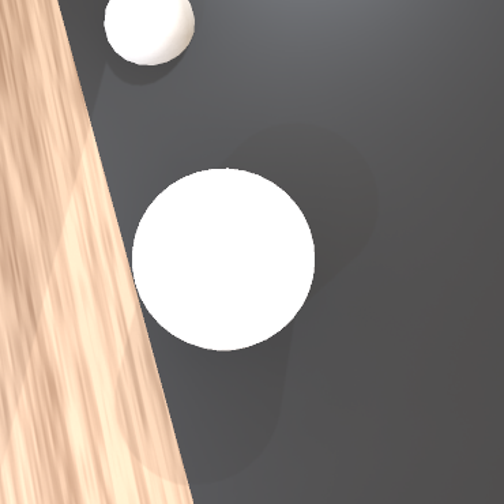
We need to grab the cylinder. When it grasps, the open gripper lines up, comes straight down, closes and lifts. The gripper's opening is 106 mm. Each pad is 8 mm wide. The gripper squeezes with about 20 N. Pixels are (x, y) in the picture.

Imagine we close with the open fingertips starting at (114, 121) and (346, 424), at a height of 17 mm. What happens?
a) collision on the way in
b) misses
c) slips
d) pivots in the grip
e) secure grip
e
